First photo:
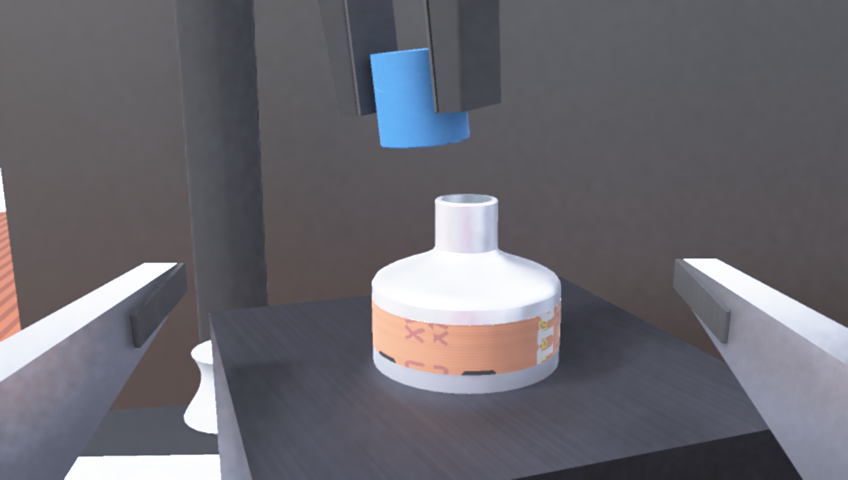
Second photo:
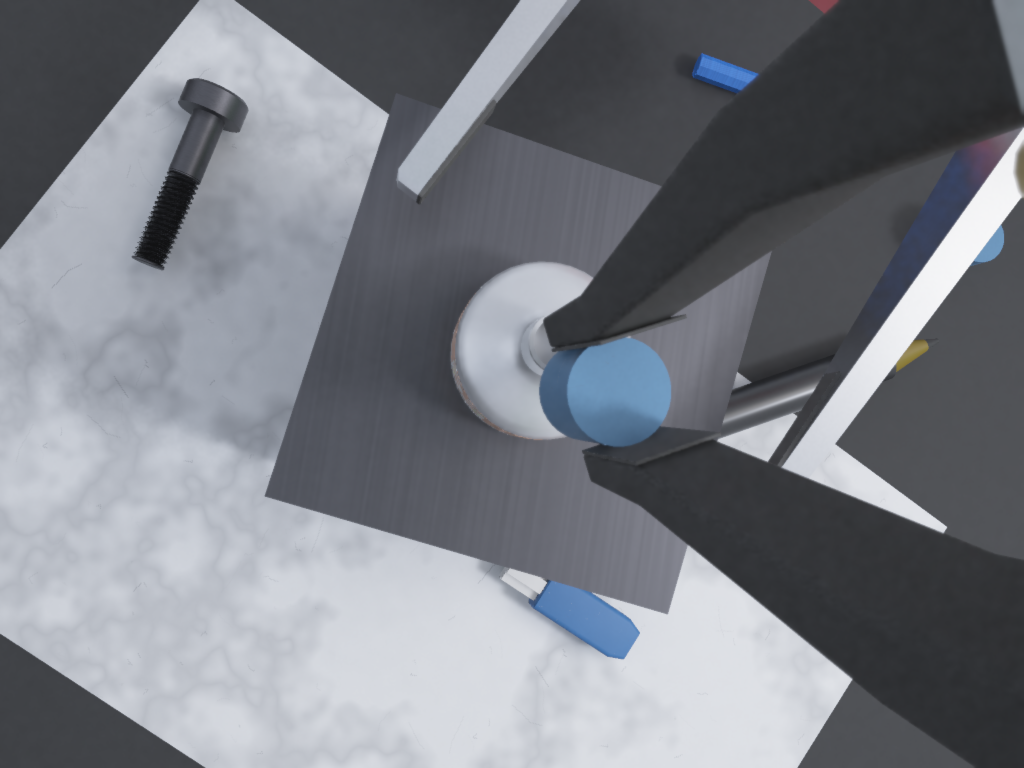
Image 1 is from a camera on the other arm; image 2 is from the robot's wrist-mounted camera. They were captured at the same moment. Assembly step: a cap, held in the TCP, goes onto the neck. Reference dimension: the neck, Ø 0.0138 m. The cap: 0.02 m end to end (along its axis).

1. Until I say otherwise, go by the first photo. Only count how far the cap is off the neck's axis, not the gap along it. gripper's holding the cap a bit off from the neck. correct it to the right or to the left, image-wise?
to the right

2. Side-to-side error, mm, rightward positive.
-9.2 mm

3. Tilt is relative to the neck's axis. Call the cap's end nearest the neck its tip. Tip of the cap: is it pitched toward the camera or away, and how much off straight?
Away, 2°

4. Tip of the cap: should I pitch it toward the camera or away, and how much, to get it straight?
Toward, 2°

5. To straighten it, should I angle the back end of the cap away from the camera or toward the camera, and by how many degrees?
Away from the camera, 2 degrees

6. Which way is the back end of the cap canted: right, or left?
It's canted left.

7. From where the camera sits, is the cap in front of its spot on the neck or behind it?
behind

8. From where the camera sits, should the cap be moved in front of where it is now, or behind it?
in front
